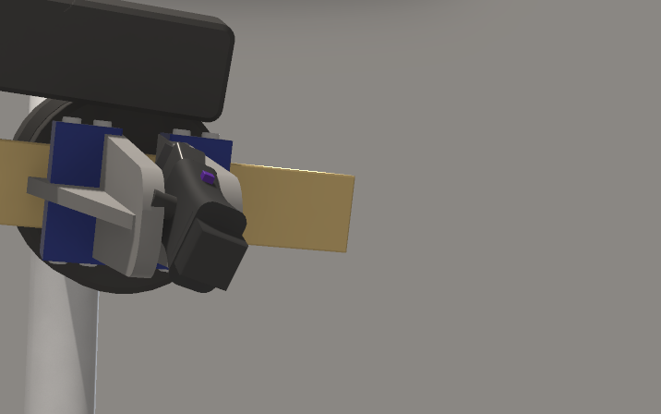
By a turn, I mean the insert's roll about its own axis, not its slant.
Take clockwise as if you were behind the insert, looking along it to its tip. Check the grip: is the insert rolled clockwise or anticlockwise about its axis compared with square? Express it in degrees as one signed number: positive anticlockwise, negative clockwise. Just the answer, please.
17
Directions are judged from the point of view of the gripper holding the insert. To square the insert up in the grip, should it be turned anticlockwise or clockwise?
Clockwise
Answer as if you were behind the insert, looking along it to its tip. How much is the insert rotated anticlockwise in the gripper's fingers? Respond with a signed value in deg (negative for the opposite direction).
17
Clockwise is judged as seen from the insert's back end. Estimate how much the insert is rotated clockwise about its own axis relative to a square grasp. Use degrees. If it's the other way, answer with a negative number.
-17
